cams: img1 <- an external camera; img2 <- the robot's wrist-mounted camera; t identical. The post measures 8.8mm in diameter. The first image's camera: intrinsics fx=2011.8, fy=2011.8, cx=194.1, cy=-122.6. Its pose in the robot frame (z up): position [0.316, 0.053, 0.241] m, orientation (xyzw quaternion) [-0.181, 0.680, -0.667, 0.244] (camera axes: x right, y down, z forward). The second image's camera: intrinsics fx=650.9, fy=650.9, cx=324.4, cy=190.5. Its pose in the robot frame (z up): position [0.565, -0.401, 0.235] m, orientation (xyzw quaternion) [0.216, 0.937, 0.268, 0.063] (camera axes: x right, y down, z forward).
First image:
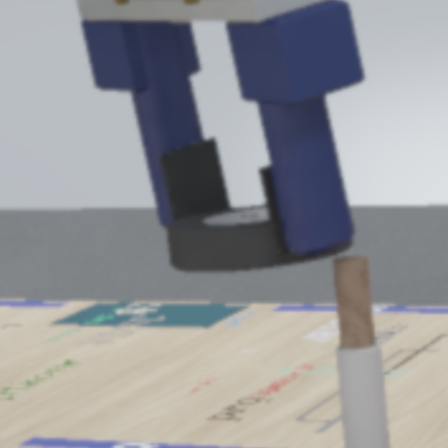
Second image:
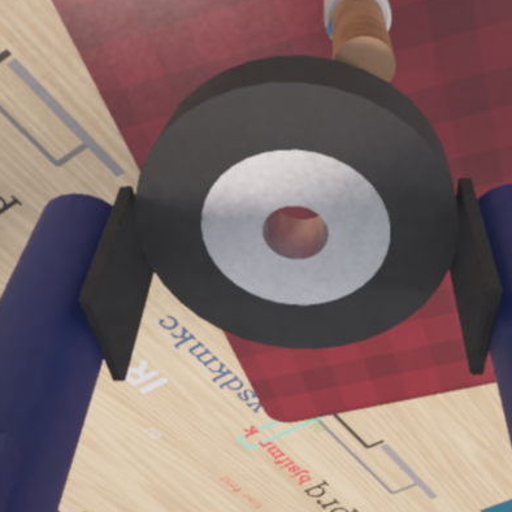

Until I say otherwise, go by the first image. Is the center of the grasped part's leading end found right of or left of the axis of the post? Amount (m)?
0.0214 m left

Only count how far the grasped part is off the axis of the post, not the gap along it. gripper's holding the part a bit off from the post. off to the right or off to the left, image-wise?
to the left

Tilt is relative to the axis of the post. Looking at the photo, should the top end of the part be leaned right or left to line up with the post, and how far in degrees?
Right, 1.7°

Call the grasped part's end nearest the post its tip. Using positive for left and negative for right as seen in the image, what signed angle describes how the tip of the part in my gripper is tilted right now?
-1.7°

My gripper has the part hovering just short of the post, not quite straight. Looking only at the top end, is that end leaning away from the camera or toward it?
Away from the camera.

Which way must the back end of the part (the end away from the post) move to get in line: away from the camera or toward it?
Toward it

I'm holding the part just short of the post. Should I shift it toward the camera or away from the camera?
I should shift it away from the camera.
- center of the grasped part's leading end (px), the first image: [262, 256]
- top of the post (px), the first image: [350, 258]
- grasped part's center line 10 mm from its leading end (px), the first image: [257, 215]
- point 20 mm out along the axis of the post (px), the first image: [342, 177]
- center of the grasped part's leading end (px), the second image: [301, 194]
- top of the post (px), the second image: [364, 66]
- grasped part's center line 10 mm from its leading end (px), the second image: [295, 232]
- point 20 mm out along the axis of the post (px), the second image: [372, 131]
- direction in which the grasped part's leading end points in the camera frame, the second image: [0.05, -0.53, 0.85]
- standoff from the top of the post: 0.0028 m
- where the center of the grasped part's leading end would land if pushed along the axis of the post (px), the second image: [302, 185]
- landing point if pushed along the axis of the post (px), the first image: [263, 267]

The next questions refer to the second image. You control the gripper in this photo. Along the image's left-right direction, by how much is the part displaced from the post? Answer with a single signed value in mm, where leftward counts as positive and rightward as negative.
+9.5 mm

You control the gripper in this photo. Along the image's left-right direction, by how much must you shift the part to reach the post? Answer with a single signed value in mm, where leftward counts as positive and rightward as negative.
-9.5 mm
